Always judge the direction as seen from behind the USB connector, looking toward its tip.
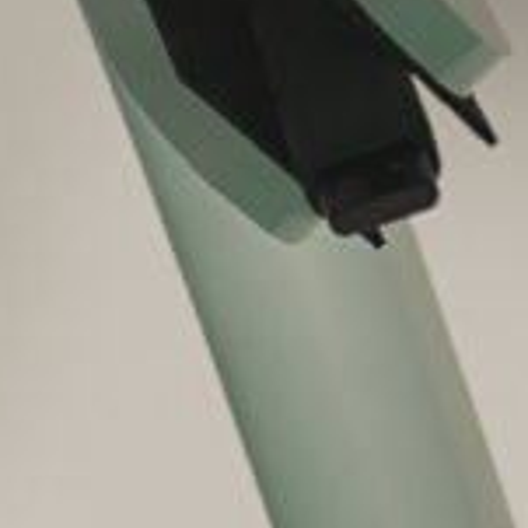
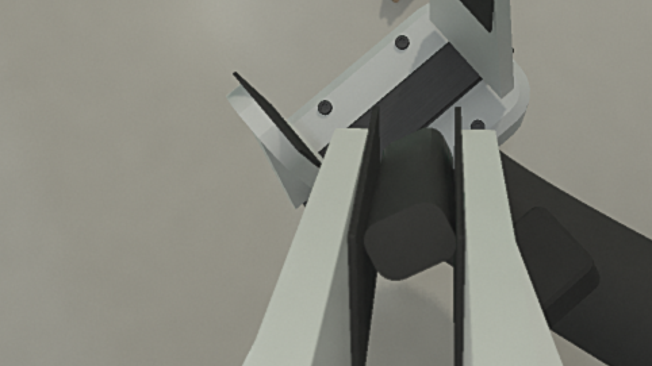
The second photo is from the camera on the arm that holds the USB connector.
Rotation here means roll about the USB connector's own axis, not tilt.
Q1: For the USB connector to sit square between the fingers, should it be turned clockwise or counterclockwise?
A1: clockwise
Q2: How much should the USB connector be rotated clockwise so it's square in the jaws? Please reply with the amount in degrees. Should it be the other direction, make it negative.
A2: 26
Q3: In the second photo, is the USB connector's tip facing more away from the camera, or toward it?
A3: away
